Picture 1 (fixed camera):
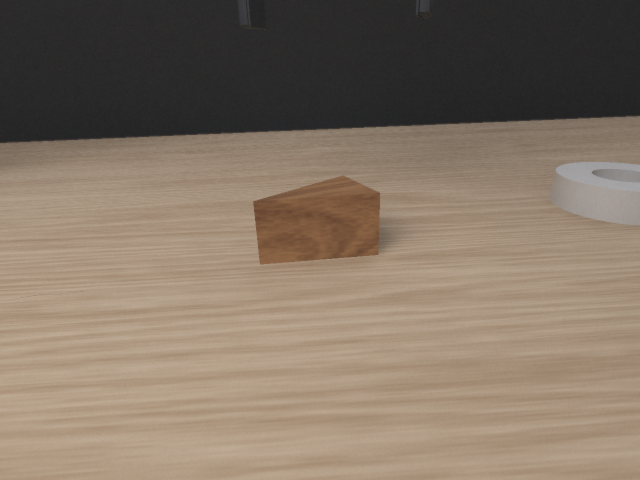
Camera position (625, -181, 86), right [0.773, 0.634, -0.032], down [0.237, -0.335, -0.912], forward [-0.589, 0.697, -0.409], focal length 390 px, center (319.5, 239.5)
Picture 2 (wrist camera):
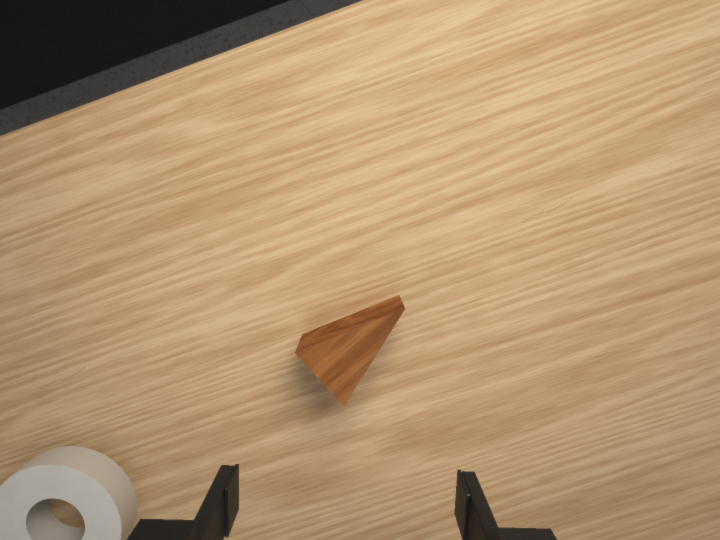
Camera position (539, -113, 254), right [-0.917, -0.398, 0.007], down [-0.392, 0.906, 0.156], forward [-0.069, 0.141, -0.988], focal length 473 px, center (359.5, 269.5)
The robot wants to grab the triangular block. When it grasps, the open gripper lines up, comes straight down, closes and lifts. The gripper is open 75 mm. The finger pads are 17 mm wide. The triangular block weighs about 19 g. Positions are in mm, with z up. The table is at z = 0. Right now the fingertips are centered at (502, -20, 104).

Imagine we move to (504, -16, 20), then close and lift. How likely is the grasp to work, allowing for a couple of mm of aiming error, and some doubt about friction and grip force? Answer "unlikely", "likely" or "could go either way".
could go either way

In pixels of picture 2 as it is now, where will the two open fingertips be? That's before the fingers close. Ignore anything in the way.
(272, 391) and (416, 395)

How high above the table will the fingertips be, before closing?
20 mm
